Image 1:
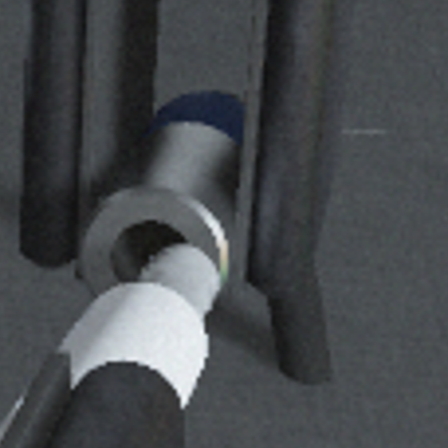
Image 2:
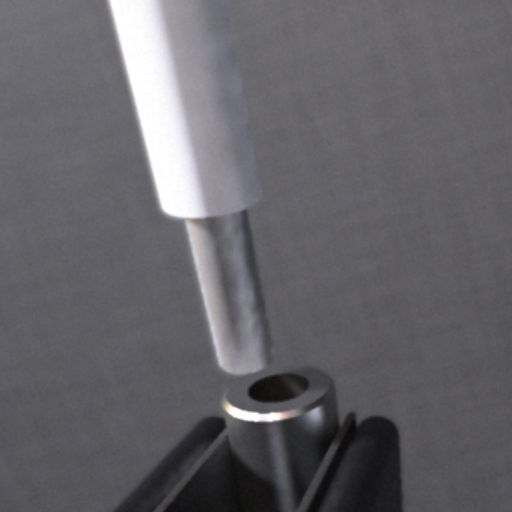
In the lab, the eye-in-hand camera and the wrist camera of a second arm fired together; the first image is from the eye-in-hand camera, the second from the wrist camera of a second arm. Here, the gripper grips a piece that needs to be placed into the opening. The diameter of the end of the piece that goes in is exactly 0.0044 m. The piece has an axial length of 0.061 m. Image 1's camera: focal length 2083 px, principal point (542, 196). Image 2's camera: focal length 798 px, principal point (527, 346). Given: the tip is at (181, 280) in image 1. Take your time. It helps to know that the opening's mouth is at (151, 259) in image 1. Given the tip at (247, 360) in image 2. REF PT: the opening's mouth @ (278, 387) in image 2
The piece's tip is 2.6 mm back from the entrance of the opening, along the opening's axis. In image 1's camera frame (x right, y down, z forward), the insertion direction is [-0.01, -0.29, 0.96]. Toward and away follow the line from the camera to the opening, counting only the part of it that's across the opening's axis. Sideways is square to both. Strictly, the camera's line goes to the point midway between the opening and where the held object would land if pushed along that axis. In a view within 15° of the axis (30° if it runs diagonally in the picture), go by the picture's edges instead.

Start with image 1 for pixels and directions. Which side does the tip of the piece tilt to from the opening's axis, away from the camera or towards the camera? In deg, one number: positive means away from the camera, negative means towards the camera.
5

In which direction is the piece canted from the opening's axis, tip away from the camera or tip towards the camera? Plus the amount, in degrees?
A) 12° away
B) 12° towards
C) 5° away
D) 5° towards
C

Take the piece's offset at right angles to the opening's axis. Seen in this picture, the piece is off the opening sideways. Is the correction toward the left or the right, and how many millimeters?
Toward the left, 2.1 mm

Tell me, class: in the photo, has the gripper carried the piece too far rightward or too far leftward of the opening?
It has carried it too far rightward.
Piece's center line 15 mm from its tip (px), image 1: (139, 349)
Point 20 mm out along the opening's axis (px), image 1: (87, 384)
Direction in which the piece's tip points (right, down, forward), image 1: [-0.02, -0.21, 0.98]
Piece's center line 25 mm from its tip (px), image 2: (179, 42)
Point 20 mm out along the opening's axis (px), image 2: (239, 148)
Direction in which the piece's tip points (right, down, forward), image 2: [0.00, 0.85, 0.53]
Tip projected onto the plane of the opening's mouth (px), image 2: (252, 387)
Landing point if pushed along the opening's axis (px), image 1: (188, 266)

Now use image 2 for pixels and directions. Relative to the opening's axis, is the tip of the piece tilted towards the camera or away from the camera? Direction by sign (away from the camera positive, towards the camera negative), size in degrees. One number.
5
